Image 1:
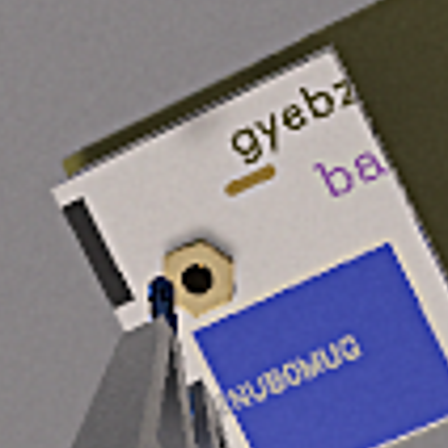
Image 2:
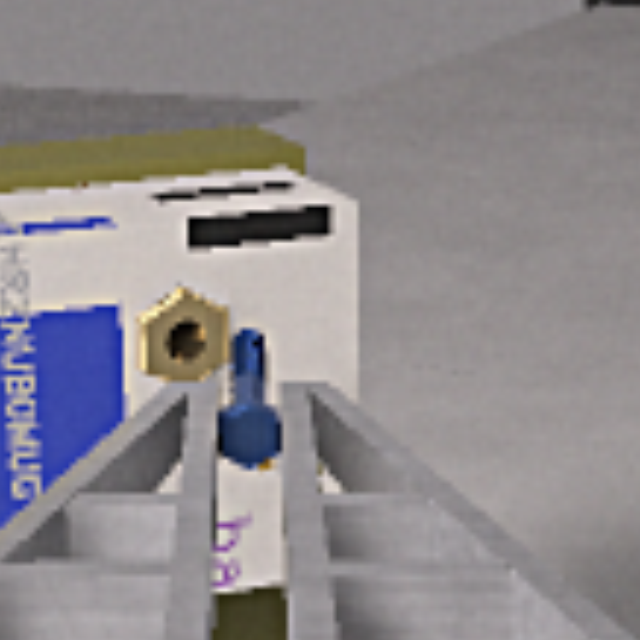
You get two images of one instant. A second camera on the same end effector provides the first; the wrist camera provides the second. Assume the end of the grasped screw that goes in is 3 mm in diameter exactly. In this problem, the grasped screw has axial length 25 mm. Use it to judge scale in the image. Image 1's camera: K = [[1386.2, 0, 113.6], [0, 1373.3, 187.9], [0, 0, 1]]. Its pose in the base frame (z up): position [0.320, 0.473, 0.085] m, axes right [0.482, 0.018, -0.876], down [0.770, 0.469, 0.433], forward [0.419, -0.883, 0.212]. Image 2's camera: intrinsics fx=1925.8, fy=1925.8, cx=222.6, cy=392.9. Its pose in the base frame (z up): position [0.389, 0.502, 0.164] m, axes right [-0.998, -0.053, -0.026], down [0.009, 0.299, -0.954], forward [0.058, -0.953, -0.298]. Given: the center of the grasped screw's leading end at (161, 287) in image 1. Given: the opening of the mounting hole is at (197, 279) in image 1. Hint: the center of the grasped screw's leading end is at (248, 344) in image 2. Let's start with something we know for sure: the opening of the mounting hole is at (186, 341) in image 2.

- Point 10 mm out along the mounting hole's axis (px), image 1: (188, 298)
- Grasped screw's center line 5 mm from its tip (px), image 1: (162, 310)
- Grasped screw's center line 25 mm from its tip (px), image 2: (249, 436)
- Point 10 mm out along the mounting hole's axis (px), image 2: (221, 370)
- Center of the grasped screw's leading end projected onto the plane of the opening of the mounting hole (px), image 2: (210, 316)
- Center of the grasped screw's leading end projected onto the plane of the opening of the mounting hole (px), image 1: (172, 268)
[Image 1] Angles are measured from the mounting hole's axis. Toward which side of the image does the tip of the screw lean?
Left
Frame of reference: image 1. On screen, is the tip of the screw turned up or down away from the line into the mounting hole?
up
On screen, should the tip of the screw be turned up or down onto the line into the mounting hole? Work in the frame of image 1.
down
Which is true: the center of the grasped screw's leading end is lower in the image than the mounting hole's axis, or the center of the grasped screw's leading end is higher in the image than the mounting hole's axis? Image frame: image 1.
Higher
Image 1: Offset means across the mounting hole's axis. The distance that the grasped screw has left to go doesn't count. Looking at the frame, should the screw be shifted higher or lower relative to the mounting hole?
Lower
